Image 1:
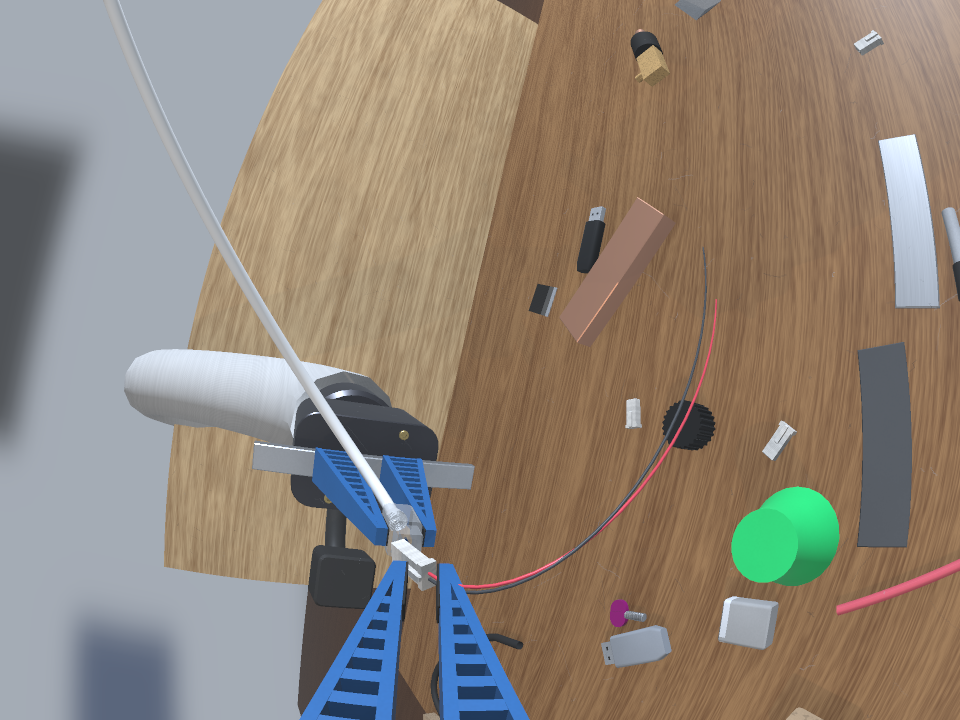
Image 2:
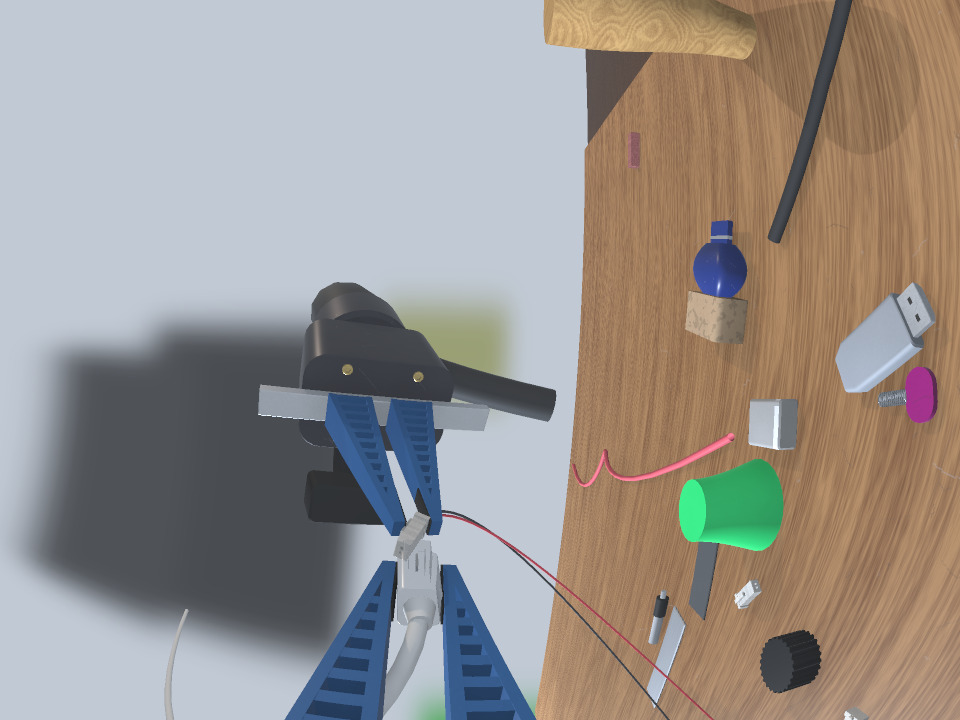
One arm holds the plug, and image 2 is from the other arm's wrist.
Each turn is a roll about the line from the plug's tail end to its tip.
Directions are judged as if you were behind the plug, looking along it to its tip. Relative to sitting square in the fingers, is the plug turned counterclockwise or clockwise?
Counterclockwise
